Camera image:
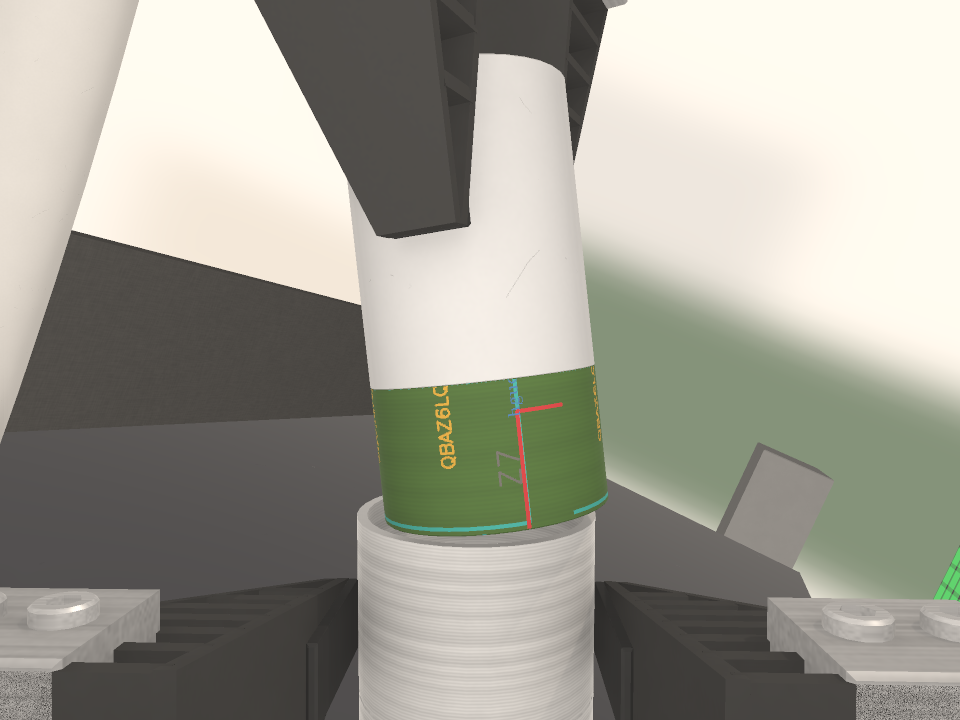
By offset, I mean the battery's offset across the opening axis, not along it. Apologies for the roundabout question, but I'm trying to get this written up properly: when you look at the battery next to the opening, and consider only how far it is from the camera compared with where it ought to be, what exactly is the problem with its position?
It's too close to the camera

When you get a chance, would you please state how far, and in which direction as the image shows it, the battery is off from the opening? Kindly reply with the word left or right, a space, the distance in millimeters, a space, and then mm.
right 3 mm

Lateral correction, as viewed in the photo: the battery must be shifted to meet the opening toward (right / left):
Left

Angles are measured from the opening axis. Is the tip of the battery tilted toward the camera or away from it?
toward

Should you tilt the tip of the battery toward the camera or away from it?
away

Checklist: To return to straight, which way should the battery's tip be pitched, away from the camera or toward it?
The tip should be pitched 3° away from the camera.

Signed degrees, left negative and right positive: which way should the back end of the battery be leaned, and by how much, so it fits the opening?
+6°

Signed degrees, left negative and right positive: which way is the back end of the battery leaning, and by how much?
-6°
